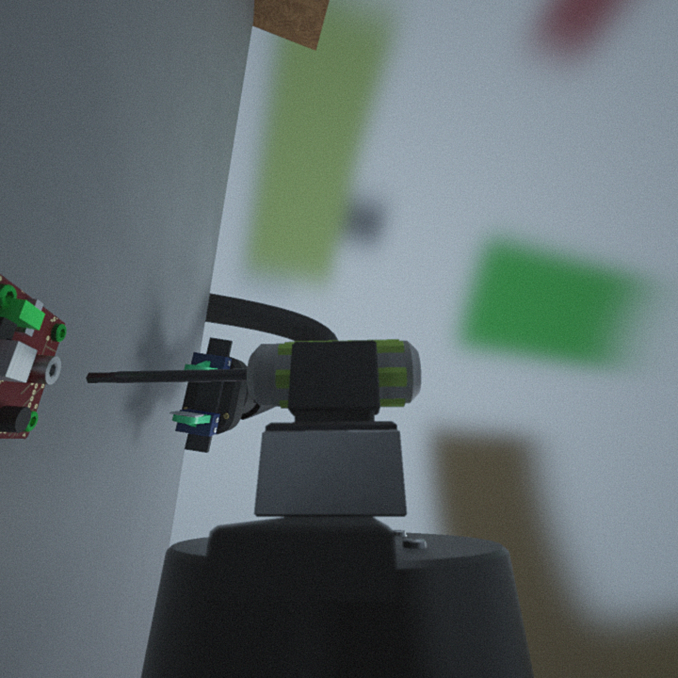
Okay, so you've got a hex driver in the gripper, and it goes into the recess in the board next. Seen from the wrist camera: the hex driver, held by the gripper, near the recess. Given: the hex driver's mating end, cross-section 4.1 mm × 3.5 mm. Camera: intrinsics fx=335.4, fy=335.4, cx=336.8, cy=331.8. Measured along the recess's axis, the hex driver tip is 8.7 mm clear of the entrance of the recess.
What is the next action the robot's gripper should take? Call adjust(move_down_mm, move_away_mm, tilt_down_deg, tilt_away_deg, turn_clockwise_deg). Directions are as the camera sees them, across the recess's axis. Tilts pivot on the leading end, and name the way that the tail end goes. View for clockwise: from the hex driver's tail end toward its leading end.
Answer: adjust(-1.3, -4.6, 6, 20, -17)
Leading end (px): (89, 377)
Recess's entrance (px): (53, 370)
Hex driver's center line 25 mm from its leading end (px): (160, 376)
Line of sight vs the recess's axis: 67 deg
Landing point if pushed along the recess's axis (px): (59, 375)
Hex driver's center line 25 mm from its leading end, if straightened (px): (169, 385)
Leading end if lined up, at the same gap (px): (85, 373)
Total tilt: 21 deg
